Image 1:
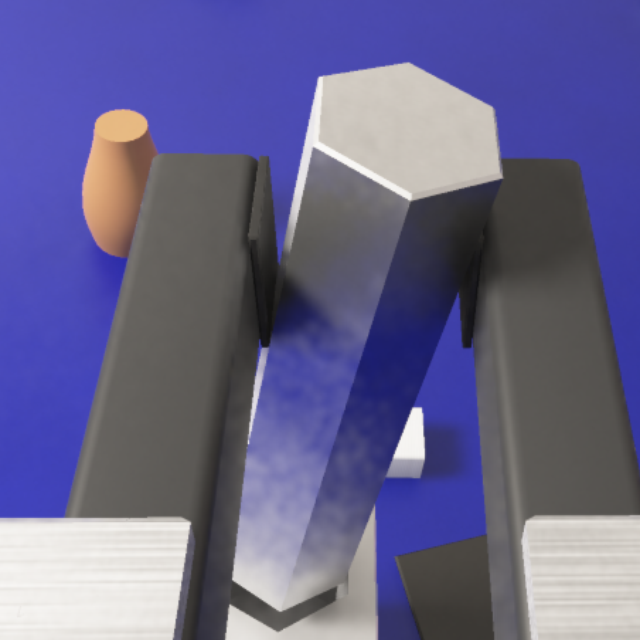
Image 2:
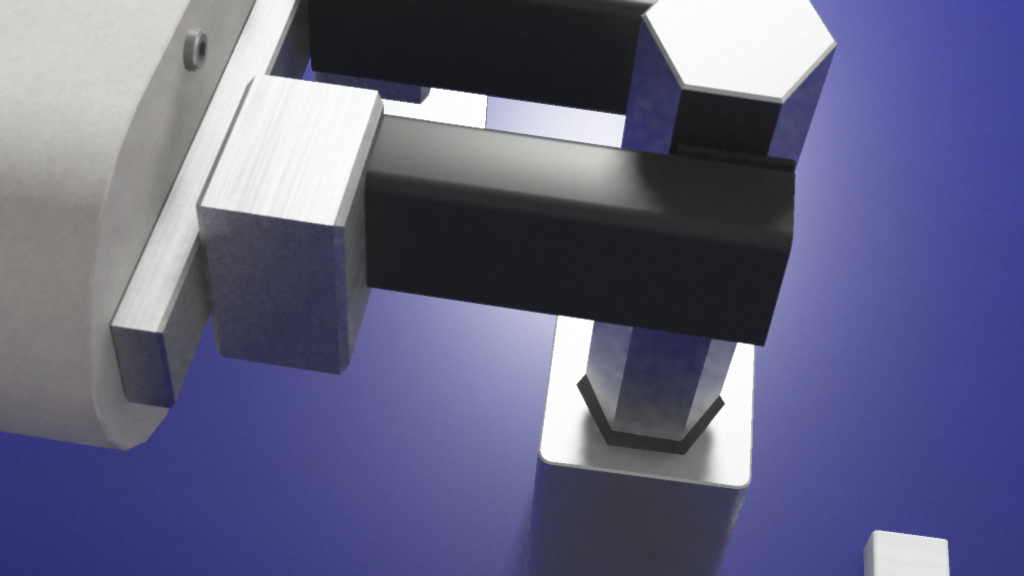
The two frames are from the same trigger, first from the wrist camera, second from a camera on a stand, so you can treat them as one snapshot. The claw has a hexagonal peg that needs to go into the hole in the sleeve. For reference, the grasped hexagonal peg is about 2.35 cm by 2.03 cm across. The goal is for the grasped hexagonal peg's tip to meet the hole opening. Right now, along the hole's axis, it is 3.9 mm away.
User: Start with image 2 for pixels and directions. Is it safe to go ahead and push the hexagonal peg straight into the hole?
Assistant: No. Swing the hexagonal peg's top 6 deg further from the camera, pivoting on its tip. Then push it straight in.
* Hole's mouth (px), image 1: [281, 557]
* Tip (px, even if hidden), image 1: [285, 545]
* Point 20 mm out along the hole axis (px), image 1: [286, 495]
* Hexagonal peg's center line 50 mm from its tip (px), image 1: [338, 365]
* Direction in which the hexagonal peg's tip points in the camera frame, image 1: [-0.24, 0.70, 0.68]
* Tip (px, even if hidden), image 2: [652, 384]
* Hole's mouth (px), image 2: [650, 394]
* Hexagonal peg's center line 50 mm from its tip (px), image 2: [691, 224]
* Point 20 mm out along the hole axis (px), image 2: [664, 328]
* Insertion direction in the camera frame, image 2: [-0.05, 0.60, 0.80]
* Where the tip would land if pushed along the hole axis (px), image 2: [650, 396]
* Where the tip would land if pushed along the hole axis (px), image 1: [284, 557]
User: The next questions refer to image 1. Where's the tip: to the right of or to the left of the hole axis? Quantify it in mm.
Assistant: Right, 0.4 mm
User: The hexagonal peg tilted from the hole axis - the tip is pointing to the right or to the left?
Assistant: Left
